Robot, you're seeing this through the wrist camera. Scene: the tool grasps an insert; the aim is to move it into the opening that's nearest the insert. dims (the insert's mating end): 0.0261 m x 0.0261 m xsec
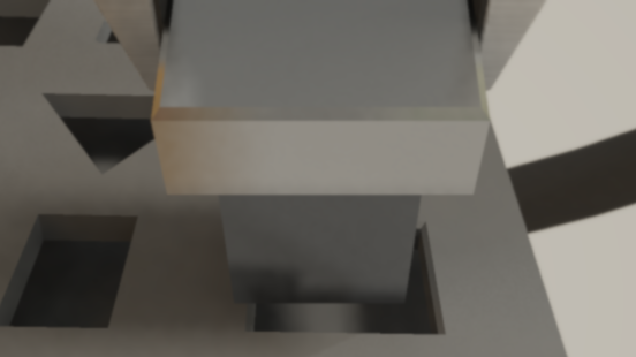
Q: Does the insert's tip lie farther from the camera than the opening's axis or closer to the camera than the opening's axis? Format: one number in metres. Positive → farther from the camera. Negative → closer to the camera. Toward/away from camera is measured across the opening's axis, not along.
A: 0.000
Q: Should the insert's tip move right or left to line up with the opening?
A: right
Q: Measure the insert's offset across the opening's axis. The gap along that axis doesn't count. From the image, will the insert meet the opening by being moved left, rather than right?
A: No
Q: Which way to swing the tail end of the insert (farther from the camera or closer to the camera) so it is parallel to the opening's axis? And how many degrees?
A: farther, 18°
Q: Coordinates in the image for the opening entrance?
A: (342, 271)
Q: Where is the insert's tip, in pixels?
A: (319, 234)
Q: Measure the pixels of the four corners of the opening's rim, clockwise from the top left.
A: (259, 220), (421, 224), (439, 330), (251, 327)
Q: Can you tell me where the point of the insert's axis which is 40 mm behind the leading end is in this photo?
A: (320, 39)
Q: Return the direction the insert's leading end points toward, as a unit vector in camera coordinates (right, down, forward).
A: [0.00, 0.54, 0.84]
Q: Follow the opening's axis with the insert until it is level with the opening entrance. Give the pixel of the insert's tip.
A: (318, 269)
